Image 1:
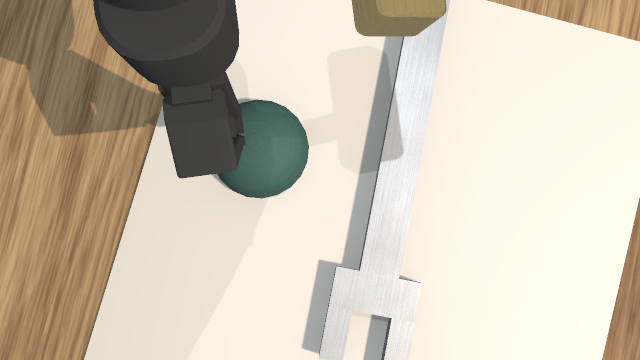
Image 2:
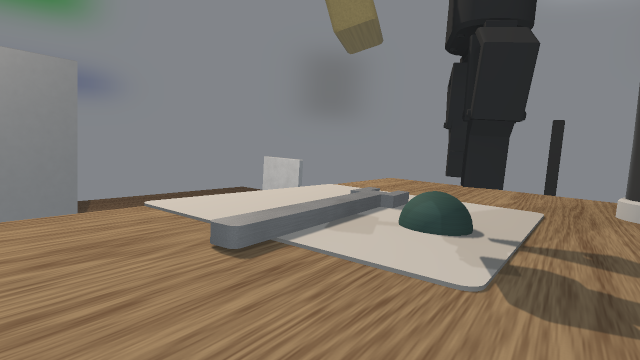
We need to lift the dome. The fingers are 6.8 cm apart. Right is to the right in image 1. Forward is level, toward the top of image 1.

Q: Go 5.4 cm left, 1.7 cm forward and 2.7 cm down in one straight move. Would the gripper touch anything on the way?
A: No.
